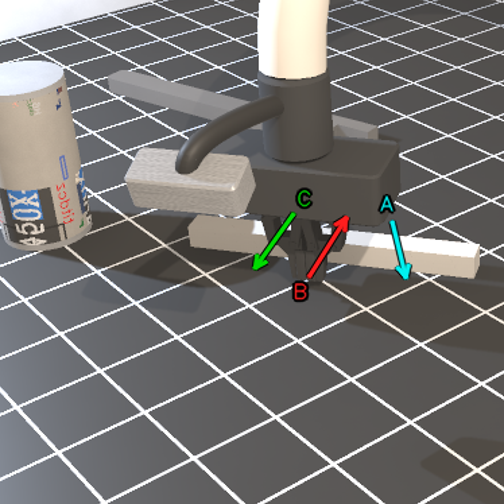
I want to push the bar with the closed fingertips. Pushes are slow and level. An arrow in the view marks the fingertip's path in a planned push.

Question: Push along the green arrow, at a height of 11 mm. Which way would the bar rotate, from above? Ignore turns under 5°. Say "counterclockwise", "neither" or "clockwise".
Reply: counterclockwise

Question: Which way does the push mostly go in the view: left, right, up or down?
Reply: down
